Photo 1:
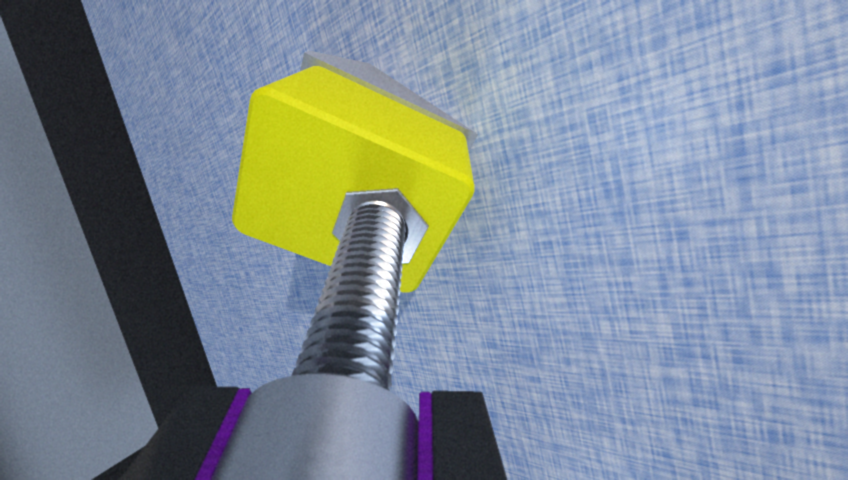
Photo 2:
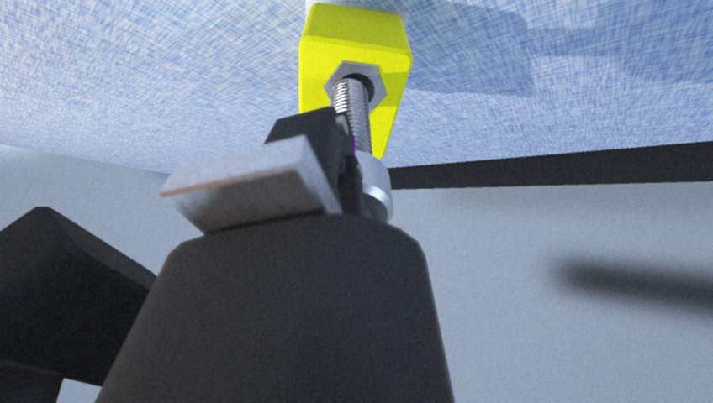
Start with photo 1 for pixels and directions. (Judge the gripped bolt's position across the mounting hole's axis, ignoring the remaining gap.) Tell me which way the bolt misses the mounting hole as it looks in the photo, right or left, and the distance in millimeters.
Left, 1.3 millimeters

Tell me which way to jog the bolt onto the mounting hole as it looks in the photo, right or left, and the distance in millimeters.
Right, 1.3 millimeters

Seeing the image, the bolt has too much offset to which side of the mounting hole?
The left

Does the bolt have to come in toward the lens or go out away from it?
out

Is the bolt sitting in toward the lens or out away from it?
in

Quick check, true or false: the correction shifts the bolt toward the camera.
False

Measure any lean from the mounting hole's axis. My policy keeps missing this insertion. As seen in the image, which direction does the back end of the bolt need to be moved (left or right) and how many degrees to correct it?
Left, 3 degrees

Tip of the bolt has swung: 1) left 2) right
1

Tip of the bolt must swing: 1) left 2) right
2
